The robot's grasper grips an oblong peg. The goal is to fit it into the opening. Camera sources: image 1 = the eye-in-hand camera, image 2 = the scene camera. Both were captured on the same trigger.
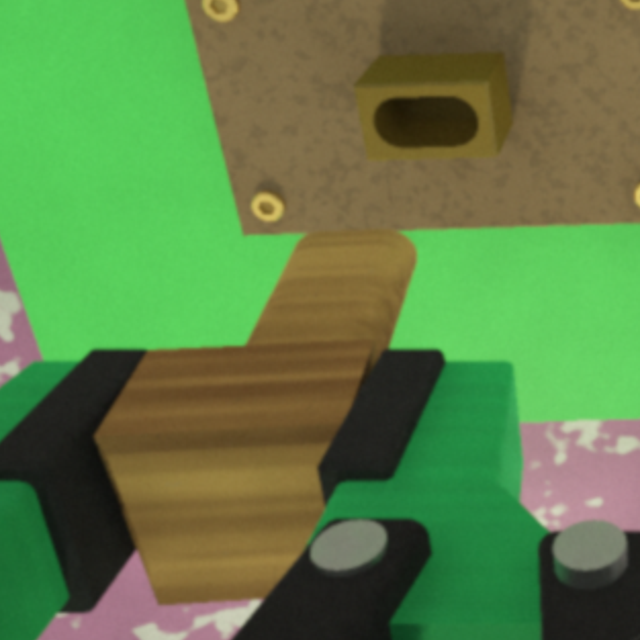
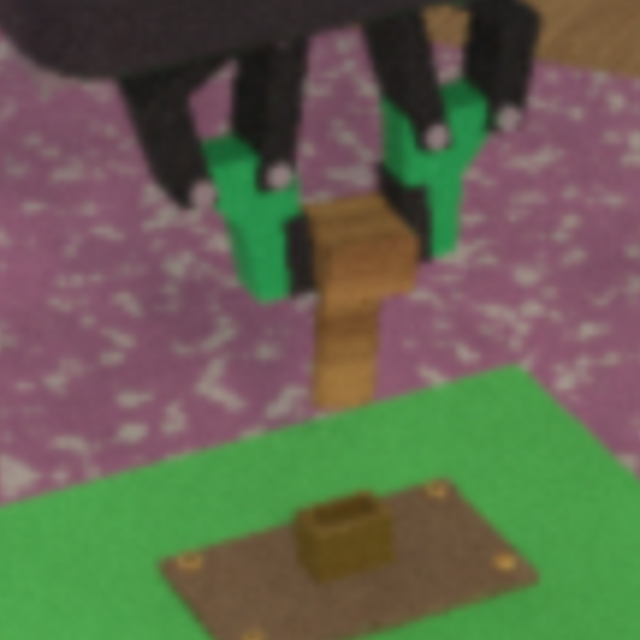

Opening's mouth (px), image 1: (426,122)
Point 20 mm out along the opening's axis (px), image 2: (340,426)
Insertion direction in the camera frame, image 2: [-0.02, 0.80, 0.60]
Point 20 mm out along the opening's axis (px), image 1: (384,186)
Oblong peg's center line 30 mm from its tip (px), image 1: (279,441)

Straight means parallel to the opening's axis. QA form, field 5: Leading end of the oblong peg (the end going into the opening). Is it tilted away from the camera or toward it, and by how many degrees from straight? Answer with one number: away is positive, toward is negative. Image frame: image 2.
2.4°

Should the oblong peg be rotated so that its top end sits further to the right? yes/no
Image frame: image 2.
no

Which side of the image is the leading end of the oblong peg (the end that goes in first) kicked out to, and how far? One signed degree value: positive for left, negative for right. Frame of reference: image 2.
4.9°
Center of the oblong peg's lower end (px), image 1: (356,255)

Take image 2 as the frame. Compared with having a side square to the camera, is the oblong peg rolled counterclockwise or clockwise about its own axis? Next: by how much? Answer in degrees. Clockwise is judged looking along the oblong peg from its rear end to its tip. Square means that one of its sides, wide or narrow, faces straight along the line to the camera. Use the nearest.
Unclear from this view: probably between 7.0° clockwise and 32.0° counterclockwise. I'd look again from closer, or from another side.
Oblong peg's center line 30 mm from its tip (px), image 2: (350,265)

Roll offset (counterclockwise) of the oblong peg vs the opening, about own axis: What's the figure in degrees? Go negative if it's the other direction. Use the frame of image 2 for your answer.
-1.3

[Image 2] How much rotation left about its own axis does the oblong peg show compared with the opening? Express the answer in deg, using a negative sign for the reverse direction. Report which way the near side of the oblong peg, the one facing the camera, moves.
1.3
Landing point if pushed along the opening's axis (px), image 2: (347,522)
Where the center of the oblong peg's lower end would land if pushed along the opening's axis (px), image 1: (421,151)

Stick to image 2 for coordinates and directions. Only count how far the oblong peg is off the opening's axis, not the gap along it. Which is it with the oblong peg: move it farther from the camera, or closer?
Move it farther from the camera, 4.3 mm.

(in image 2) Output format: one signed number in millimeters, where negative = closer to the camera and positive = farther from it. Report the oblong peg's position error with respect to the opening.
-4.3
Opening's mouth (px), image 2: (343,510)
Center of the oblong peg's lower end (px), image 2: (342,398)

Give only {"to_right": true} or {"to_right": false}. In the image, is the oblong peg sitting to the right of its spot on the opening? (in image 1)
{"to_right": false}

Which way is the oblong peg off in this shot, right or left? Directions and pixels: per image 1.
It's off to the left.

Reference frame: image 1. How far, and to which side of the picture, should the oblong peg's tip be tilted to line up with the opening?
3.5° to the right

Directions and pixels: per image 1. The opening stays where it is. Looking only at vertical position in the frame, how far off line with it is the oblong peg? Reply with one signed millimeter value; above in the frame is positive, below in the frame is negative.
-4.2 mm

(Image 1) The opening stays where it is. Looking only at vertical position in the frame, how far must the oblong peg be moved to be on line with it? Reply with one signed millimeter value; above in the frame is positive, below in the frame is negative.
+4.2 mm
